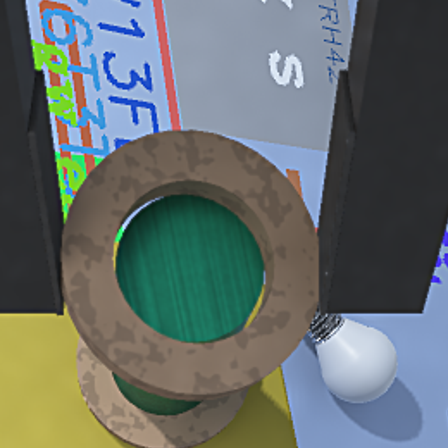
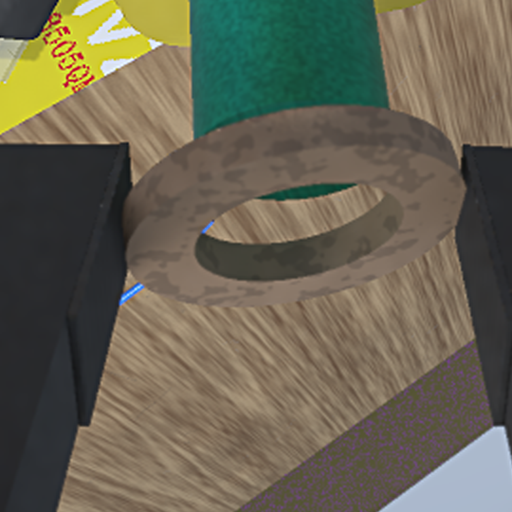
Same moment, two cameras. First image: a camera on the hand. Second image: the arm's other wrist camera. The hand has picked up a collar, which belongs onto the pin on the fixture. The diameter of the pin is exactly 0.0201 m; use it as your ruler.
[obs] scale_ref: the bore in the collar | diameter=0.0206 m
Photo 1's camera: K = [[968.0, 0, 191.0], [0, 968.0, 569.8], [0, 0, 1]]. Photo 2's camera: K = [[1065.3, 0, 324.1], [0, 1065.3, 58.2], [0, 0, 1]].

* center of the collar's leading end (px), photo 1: [188, 273]
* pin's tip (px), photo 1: [190, 267]
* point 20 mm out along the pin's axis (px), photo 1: [206, 208]
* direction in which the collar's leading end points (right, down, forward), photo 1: [-0.19, 0.02, 0.98]
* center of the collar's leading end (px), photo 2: [292, 196]
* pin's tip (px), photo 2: [295, 154]
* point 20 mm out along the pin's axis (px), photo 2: [312, 351]
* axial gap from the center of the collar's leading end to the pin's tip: 4 mm
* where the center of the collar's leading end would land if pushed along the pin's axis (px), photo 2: [289, 164]
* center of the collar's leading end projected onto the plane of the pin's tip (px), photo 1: [186, 281]
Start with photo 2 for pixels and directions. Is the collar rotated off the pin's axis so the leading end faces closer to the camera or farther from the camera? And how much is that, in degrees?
0°
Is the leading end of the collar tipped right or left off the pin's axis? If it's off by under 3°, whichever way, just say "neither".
left
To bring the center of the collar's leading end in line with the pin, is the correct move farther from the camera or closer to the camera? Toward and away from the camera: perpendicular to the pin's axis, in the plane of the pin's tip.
closer
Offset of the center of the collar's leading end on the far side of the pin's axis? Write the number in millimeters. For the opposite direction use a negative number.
2
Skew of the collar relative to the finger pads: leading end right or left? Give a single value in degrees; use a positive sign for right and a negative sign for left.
-11
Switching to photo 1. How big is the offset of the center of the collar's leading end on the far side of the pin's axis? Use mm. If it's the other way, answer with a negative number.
-2
